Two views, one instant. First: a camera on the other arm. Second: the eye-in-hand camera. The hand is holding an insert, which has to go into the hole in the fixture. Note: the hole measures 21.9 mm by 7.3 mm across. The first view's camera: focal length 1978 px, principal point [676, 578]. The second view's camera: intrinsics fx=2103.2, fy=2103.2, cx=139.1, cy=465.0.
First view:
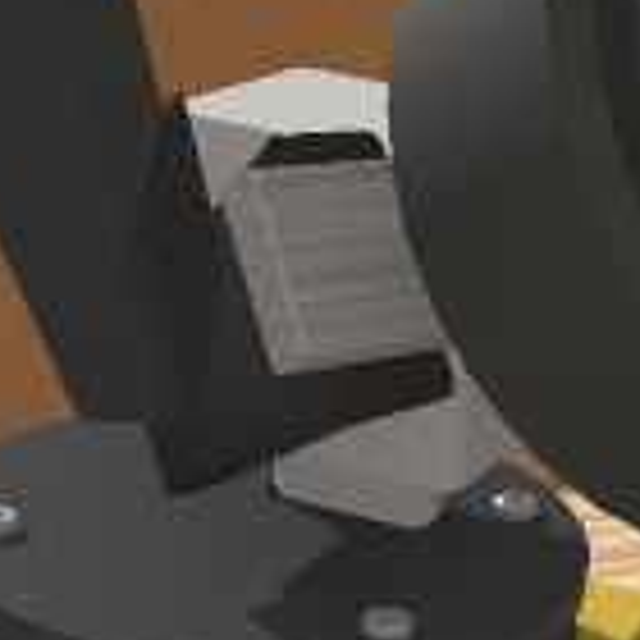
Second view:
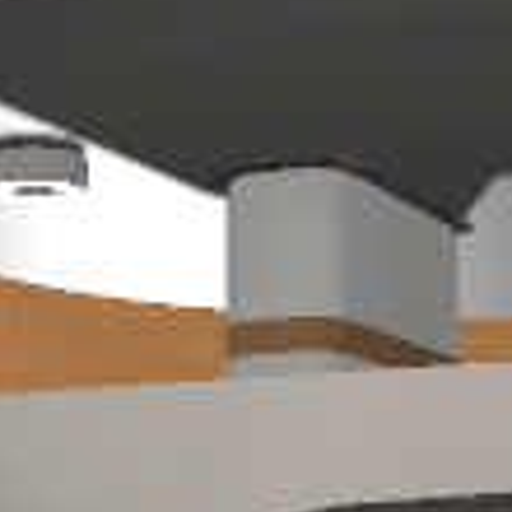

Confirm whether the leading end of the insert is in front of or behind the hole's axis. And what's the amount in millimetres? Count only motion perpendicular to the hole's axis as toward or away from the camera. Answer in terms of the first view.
0.0 mm

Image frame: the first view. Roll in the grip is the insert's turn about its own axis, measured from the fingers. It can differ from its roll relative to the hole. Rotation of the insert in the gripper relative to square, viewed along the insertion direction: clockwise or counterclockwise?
Counterclockwise

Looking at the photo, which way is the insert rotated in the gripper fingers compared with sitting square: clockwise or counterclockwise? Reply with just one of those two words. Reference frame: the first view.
counterclockwise

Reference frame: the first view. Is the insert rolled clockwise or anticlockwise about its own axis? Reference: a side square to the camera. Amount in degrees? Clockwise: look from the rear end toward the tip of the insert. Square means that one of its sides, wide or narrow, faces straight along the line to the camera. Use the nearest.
Clockwise, 23.1°

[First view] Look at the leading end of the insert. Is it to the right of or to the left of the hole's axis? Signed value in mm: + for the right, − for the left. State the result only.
0.0
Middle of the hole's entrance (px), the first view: [356, 504]
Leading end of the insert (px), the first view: [357, 503]
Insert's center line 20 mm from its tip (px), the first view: [368, 355]
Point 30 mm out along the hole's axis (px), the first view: [374, 279]
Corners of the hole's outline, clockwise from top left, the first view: [265, 494], [291, 476], [446, 514], [424, 533]
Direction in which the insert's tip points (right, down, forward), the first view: [-0.14, 0.90, 0.41]
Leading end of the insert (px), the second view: [347, 207]
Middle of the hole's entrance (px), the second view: [347, 204]
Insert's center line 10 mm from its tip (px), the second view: [349, 380]
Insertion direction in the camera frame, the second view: [0.00, -1.00, 0.09]
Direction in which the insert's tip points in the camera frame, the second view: [0.00, -1.00, 0.09]
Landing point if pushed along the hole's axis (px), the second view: [347, 204]
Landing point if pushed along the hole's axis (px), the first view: [357, 504]
